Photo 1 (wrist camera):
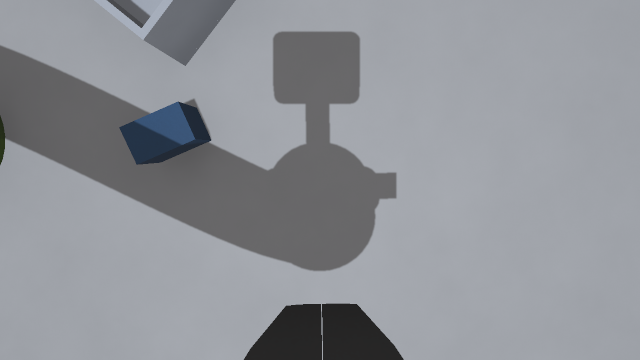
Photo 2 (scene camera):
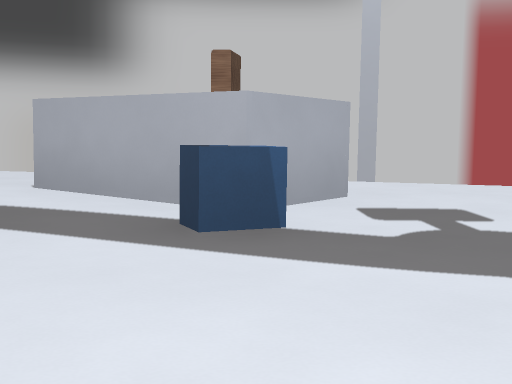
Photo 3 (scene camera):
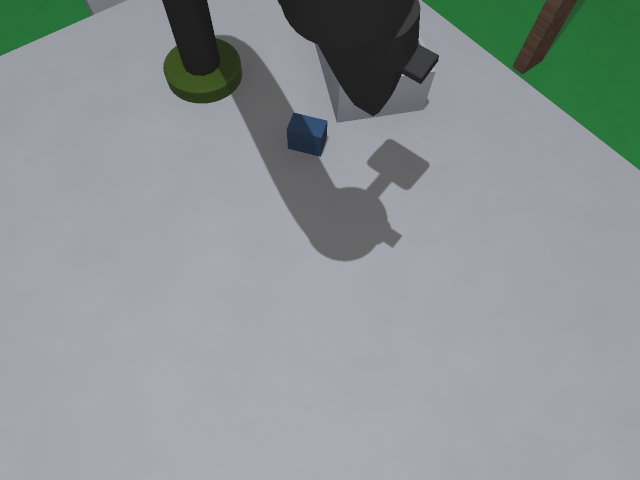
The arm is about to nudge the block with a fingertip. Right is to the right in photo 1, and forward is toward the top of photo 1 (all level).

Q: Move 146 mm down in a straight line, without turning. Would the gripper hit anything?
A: No.
